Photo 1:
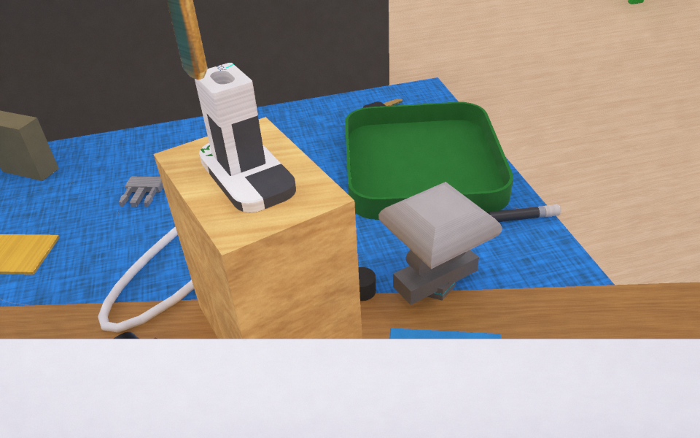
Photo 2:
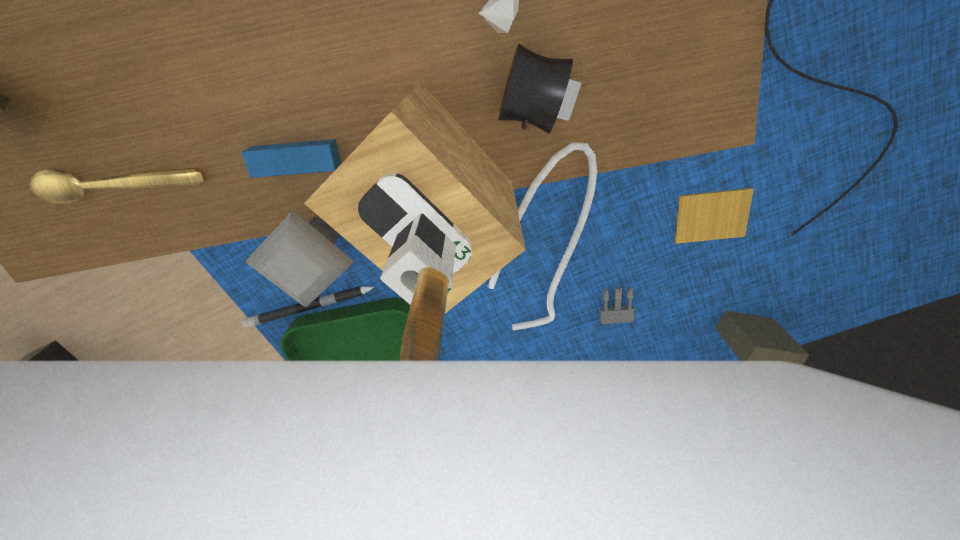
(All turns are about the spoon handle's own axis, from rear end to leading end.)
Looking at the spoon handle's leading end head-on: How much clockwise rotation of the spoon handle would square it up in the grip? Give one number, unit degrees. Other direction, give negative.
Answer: 28.2
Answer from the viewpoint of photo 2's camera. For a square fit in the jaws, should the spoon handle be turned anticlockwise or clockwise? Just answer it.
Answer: anticlockwise
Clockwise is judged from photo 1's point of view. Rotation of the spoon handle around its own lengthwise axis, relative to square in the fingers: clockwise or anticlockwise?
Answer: clockwise
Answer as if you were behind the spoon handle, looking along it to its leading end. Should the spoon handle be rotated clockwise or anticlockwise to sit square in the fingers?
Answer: anticlockwise
